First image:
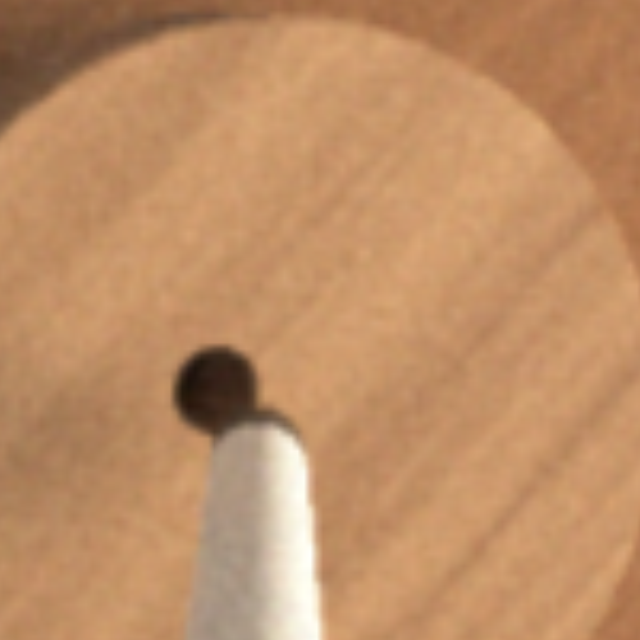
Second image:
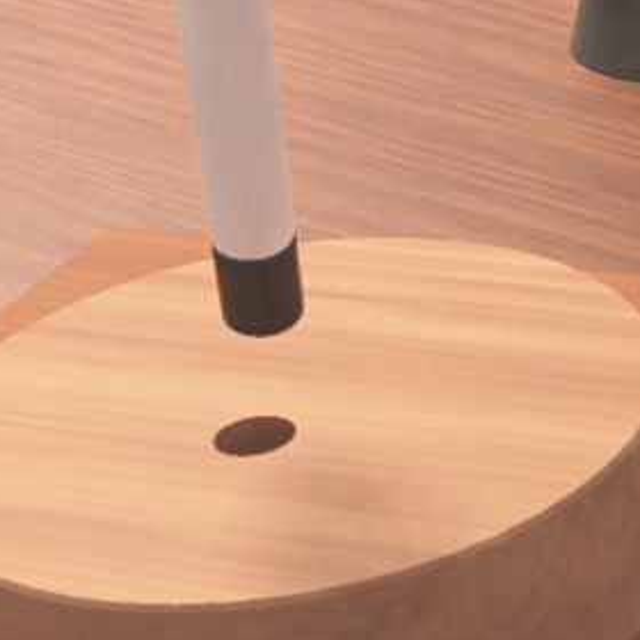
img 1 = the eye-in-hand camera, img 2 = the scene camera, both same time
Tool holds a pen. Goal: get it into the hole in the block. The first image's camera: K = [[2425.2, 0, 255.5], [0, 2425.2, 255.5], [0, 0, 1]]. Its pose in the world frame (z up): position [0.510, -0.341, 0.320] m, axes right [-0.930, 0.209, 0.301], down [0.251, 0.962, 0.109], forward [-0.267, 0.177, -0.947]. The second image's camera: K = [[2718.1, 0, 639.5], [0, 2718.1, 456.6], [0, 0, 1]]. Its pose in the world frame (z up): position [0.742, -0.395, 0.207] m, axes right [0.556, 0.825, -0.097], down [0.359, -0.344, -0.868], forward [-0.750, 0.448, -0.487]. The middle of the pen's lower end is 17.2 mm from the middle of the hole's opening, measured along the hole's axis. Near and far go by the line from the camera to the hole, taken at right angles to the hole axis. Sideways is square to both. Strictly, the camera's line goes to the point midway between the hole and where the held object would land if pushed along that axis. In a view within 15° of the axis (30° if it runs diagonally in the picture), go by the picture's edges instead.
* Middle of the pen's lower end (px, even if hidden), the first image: [257, 449]
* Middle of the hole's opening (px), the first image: [216, 390]
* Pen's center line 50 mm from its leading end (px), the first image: [255, 539]
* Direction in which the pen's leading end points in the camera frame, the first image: [0.01, -0.10, 1.00]
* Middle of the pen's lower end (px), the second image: [263, 314]
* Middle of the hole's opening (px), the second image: [254, 435]
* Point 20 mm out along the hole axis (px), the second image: [229, 302]
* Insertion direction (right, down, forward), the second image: [0.10, 0.87, 0.49]
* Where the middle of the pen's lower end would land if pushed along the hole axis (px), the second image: [284, 428]
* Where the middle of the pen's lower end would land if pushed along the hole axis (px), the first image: [215, 423]

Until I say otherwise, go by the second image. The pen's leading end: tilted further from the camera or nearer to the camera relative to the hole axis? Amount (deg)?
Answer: Further, 18°

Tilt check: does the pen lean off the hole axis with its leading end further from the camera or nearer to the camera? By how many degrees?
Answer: Further, 18°

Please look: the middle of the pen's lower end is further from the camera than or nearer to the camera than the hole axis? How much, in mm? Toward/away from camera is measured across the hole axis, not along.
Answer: Further, 1 mm
